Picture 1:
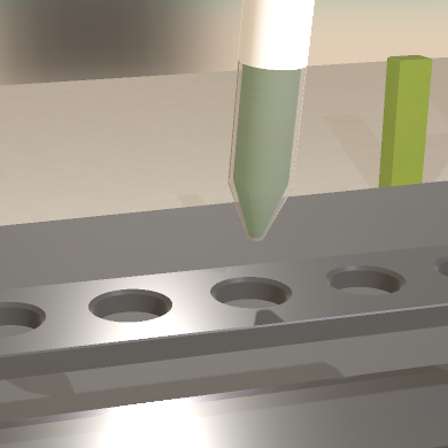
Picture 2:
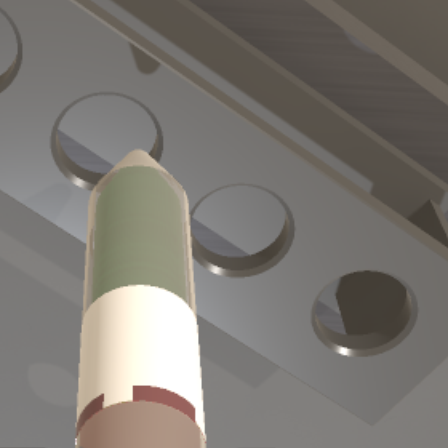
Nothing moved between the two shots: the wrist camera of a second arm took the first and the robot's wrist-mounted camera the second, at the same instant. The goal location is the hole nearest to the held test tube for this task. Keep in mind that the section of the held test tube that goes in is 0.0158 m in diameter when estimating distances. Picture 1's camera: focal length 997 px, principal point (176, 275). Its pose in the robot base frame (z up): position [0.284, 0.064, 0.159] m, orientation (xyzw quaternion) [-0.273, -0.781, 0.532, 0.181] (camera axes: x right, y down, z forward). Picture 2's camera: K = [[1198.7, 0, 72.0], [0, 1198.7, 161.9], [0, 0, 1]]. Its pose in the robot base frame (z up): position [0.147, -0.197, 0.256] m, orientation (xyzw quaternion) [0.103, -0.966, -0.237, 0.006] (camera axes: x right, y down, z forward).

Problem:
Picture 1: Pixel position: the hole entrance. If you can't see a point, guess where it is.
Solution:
(251, 292)
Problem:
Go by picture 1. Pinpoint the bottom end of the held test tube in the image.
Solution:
(255, 238)
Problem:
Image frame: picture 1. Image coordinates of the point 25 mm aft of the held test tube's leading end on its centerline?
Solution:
(264, 141)
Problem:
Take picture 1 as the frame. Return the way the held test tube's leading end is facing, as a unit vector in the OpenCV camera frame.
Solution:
[-0.06, 0.90, 0.42]
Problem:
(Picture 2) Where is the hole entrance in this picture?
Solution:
(106, 143)
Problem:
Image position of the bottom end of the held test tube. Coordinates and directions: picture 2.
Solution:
(137, 159)
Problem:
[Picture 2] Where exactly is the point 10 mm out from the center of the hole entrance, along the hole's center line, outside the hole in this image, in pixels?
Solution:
(106, 169)
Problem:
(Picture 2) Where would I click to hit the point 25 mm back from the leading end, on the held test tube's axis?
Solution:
(138, 248)
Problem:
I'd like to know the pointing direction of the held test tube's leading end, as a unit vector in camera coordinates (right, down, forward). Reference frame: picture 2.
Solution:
[0.04, -0.54, 0.84]
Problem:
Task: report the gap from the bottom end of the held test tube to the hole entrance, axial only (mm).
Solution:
11.9
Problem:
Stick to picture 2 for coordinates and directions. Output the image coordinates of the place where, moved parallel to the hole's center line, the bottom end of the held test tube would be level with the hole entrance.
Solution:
(137, 128)
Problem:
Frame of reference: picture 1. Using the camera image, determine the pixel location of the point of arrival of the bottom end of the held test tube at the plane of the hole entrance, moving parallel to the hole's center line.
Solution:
(254, 282)
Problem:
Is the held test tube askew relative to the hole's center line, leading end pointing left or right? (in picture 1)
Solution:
Left
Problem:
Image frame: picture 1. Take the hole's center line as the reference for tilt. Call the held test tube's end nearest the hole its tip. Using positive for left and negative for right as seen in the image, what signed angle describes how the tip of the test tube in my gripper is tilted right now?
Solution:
4°
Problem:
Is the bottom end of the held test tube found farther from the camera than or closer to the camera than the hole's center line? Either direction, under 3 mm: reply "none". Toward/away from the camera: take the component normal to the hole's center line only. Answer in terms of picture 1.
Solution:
Farther
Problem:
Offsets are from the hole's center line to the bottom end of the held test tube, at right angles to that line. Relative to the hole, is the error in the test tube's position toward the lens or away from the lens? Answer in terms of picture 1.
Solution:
Away from the lens
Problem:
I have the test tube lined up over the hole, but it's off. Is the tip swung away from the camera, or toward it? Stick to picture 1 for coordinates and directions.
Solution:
Away from the camera.
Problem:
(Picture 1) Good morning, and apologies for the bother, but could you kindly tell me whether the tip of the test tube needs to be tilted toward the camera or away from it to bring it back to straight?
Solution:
Toward
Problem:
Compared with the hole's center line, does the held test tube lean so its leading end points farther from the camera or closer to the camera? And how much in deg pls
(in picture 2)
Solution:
5° closer
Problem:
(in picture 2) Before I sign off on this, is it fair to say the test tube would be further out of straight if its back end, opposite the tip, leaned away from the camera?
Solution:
Yes
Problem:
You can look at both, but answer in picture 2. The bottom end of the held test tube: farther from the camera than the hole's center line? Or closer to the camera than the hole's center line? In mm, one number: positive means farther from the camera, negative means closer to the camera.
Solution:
-2.9
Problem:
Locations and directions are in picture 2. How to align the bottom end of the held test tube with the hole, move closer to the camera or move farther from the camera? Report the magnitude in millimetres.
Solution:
2.9 mm farther
